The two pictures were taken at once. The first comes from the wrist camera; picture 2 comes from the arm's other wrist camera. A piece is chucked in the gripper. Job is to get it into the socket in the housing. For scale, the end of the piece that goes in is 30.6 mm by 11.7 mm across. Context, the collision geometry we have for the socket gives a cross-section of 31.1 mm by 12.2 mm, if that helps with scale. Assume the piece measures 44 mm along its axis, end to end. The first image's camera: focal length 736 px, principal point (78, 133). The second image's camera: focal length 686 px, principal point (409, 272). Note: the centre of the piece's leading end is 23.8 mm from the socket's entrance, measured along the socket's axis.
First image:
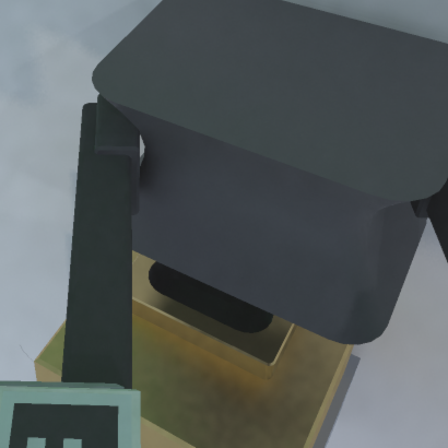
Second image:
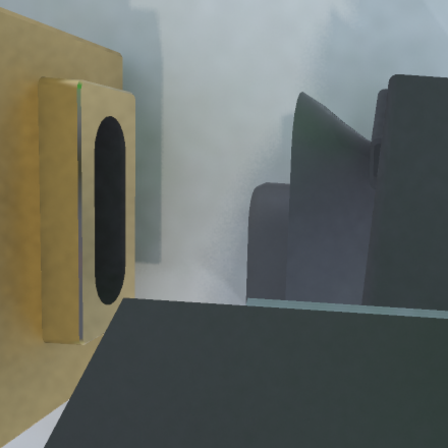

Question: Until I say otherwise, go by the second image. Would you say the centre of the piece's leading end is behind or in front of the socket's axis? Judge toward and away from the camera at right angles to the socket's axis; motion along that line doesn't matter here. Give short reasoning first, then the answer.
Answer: The second image: leading end at (254, 273), socket at (110, 212)
The first image: leading end at (255, 241), socket at (209, 292)
Let g be the gap along the axis, d the offset away from the second image's camera, and s the offset downward in the second image
s ≈ 8.6 mm
In the second image it looks 22.3 mm out along the axis: 0.92 g + 0.38 d - 0.01 s = 22.3
In the first image it looks 8.1 mm across the axis (right is positive): 0.47 d + 0.88 s = 8.1
Solving: g = 23.9 mm, d = 1.1 mm
Answer: behind

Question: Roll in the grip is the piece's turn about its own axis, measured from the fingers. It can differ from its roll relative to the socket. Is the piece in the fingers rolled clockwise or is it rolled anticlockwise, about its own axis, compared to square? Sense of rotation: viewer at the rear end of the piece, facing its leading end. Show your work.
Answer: Across its leading end, its midline runs from (251, 356) to (256, 187)
Square in the fingers, that would run from (260, 334) to (246, 201)
So it's rolled about 30° clockwise
Answer: clockwise

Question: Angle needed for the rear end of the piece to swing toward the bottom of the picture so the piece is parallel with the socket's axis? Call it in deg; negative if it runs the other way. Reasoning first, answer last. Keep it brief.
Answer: Leading end at (254, 273)
10 mm back along its center line: (313, 277)
If it were straight, that would be at (313, 277)
The difference has a component of 0.0 px toward the top of the picture
At about 5.96 px/mm, that's 0.0 / 5.96 = 0.0 mm
Its rear end leans asin(0.0 / 10) = 0° that way
Answer: 0

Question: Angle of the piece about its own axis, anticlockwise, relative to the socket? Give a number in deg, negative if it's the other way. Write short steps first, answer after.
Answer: Across its leading end, its midline runs from (251, 356) to (256, 187)
Matched to the socket, that would run from (251, 356) to (256, 187)
So it's rolled about 0°
Answer: 0

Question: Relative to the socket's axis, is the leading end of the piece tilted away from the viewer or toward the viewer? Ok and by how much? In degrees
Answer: 0°
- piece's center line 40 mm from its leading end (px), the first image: (281, 92)
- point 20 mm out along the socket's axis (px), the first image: (215, 237)
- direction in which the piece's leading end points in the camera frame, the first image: [0.04, 0.75, 0.66]
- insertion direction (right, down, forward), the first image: [0.04, 0.75, 0.66]
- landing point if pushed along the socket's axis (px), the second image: (110, 264)
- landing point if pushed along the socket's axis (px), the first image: (243, 308)

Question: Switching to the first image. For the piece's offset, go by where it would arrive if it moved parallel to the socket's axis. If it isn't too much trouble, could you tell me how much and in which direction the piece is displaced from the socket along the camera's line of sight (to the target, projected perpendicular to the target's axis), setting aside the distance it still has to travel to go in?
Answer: 2.7 mm toward the camera

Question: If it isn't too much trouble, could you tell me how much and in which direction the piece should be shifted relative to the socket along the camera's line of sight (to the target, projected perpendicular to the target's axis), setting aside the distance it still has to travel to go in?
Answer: 2.7 mm away from the camera
